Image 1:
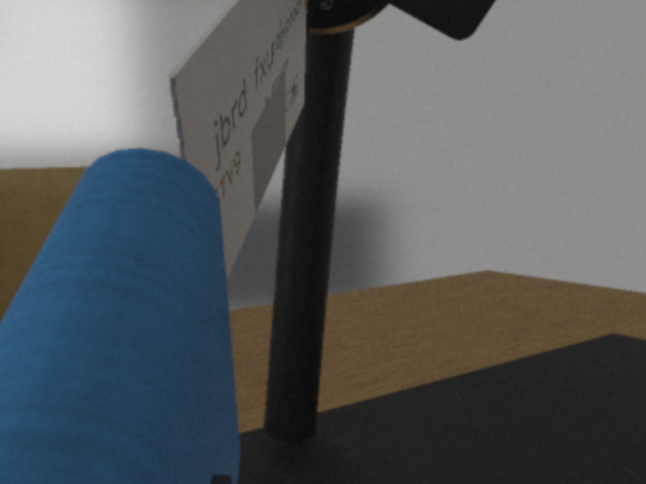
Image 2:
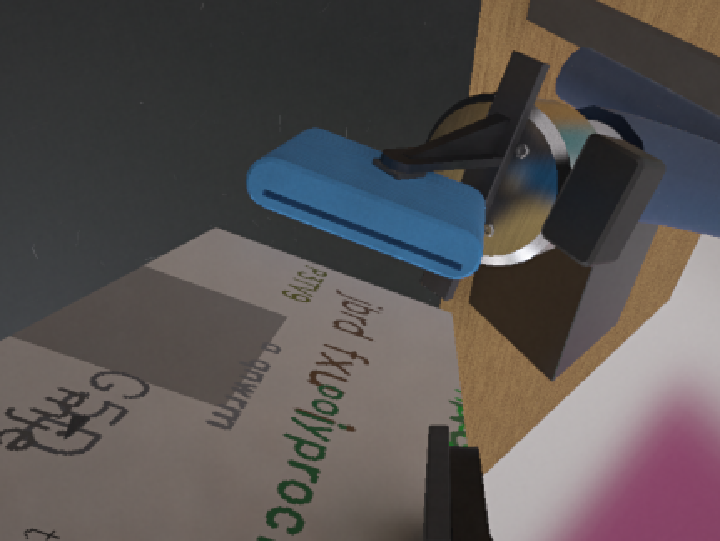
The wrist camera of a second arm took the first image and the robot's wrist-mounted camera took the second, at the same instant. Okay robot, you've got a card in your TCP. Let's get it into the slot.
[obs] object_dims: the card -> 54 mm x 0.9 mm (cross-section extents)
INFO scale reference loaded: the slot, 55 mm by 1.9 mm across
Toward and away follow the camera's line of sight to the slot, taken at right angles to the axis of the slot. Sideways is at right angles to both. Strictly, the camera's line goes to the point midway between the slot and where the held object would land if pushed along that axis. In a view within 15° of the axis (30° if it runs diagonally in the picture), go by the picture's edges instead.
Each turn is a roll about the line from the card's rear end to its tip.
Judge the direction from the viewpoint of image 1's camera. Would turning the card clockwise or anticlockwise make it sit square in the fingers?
clockwise
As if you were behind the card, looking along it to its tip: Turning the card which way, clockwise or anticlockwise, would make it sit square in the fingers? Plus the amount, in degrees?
anticlockwise, 18°
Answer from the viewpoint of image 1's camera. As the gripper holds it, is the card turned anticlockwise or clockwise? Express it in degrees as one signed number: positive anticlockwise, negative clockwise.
18
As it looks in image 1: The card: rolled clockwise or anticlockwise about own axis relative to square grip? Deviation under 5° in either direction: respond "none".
anticlockwise
